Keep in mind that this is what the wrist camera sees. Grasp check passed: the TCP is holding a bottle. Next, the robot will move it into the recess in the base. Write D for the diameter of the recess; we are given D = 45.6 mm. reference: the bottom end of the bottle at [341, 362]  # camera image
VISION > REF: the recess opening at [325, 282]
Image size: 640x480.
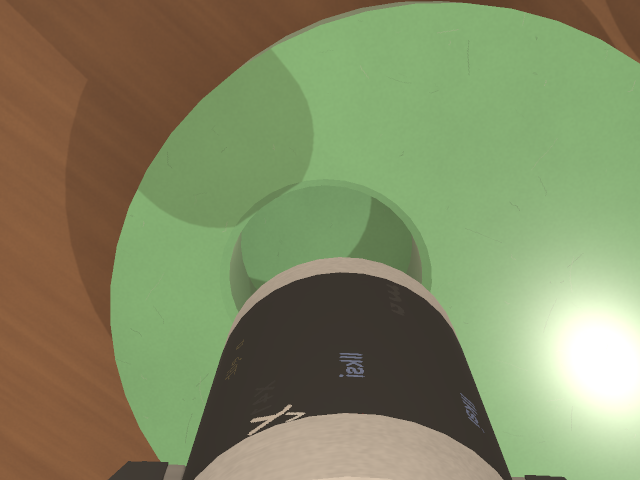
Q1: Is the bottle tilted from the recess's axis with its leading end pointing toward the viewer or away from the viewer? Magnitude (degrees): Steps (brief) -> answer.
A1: If it were straight, the bottle would be seen about 29° from end-on
It's seen about 28° from end-on
Its back end leans 29 - 28 = 1° toward the viewer, so its leading end points away from the viewer
=> away, 1°

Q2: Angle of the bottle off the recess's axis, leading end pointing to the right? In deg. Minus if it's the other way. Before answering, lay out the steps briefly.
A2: Leading end at [341, 362]
20 mm back along its center line: [343, 429]
If it were straight, that would be at [343, 431]
The difference has a component of 0.2 px to the right
At about 6.96 px/mm, that's 0.2 / 6.96 = 0.0 mm
Its back end leans asin(0.0 / 20) = 0° that way
=> 0

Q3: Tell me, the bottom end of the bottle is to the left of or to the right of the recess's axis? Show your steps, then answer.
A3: Leading end at [341, 362], recess at [325, 282]
Gap along the axis ≈ 45.1 mm
Pushed straight in, it lands at [339, 265]
Its miss has a component of 13.6 px to the right
Scale that way ≈ 4.29 px/mm
Offset = 13.6 / 4.29 = 3.2 mm
=> right

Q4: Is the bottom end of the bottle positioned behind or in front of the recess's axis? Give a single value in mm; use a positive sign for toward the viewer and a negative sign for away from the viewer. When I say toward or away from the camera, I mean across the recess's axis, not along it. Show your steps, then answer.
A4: Leading end at [341, 362], recess at [325, 282]
Gap along the axis ≈ 45.1 mm
Pushed straight in, it lands at [339, 265]
Its miss has a component of 16.8 px toward the viewer
Scale that way ≈ 3.98 px/mm
Offset = 16.8 / 3.98 = 4.2 mm
=> 4.2

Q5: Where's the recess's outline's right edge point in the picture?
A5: [423, 282]

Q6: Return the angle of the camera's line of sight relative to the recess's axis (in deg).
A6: 23°

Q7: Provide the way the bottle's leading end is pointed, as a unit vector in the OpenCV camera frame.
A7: [0.00, -0.31, 0.95]

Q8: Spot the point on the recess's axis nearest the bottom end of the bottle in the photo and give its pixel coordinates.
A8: [323, 384]
